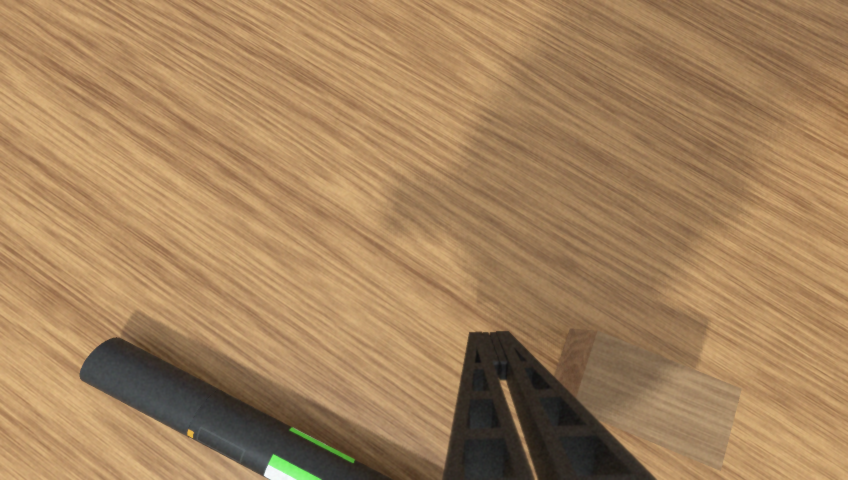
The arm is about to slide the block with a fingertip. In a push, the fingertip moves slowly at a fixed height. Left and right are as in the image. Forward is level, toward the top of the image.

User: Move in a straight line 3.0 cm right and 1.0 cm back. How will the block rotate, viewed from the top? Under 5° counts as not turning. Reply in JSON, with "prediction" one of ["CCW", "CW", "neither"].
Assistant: {"prediction": "neither"}
